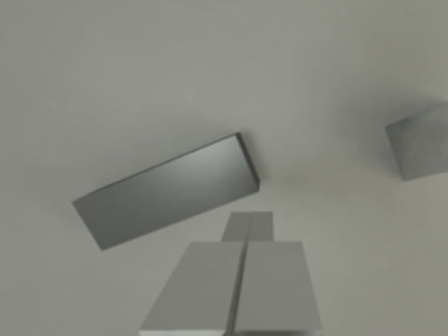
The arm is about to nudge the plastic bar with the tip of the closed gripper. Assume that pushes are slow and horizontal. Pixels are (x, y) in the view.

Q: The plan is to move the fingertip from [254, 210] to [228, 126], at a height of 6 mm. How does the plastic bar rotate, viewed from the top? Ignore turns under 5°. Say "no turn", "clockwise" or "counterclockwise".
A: counterclockwise

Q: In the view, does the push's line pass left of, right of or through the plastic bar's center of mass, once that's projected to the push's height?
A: Right of it

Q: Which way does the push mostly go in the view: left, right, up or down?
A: up
